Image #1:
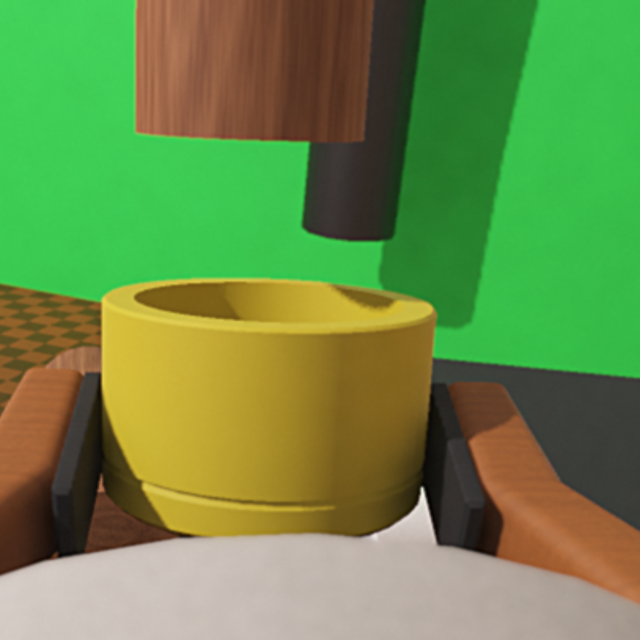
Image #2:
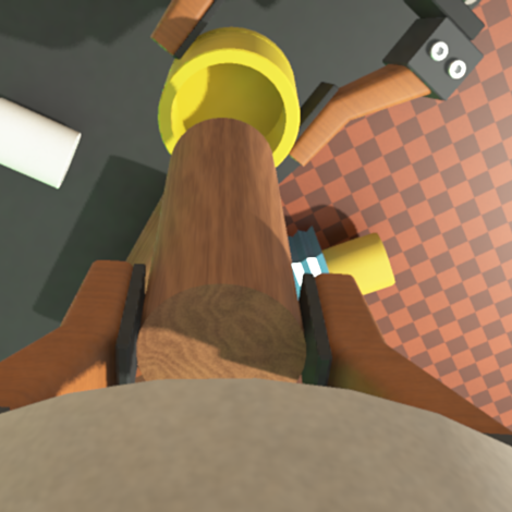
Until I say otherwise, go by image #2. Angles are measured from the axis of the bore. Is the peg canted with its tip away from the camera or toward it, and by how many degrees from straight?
Tip away from the camera, 3°

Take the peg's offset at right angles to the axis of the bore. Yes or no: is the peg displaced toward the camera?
No

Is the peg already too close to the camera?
No

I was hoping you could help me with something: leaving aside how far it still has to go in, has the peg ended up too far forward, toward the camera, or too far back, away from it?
back

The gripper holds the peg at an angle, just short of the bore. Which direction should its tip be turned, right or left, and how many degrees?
Right, 2 degrees

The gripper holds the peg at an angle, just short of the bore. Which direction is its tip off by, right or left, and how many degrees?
Left, 2 degrees

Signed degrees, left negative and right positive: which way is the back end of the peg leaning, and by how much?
+2°

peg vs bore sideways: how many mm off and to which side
0.7 mm, left

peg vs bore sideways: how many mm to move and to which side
0.7 mm, right
